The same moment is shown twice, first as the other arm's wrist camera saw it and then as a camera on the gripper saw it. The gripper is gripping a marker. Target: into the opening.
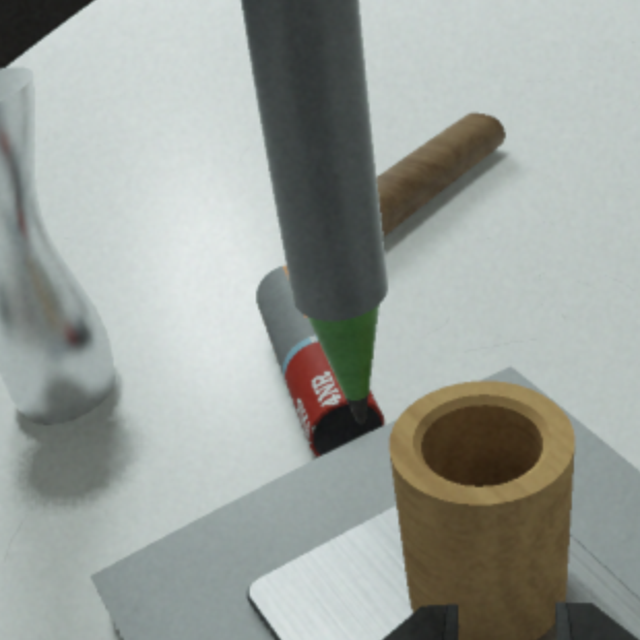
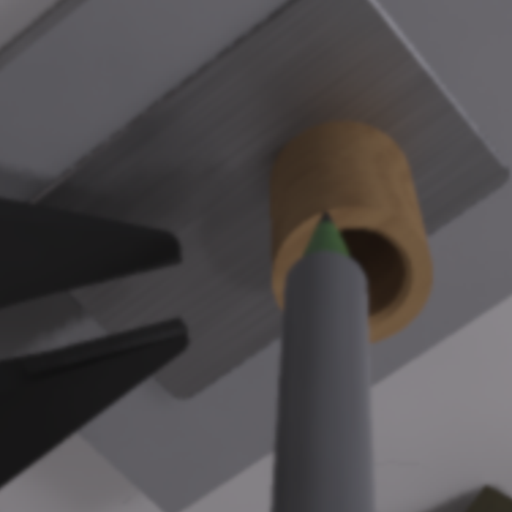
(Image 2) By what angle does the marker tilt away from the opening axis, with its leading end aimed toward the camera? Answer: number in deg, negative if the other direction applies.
-1
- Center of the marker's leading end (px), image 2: (326, 214)
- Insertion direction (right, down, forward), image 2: [-0.03, -0.47, 0.88]
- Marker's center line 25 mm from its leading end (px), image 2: (325, 290)
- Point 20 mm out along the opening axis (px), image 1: (478, 334)
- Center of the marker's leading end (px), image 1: (361, 421)
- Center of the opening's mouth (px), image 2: (352, 278)
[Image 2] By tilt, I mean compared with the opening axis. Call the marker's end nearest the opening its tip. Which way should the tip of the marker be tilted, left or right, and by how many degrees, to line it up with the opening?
Left, 3 degrees
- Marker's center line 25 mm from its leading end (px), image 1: (339, 284)
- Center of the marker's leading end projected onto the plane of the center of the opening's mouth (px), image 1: (367, 461)
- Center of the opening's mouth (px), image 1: (481, 438)
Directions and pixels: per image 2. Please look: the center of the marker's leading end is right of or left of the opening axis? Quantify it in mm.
Left, 3.3 mm
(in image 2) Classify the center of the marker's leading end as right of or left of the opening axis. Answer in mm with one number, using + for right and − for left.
-3.3
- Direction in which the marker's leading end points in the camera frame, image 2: [0.03, -0.46, 0.89]
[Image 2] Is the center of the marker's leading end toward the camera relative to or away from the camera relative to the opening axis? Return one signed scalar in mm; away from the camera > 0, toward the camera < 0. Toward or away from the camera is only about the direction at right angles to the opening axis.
-17.9
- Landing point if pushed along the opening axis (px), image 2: (323, 192)
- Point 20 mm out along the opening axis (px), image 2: (361, 339)
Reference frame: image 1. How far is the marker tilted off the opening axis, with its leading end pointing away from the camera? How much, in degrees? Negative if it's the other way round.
+3
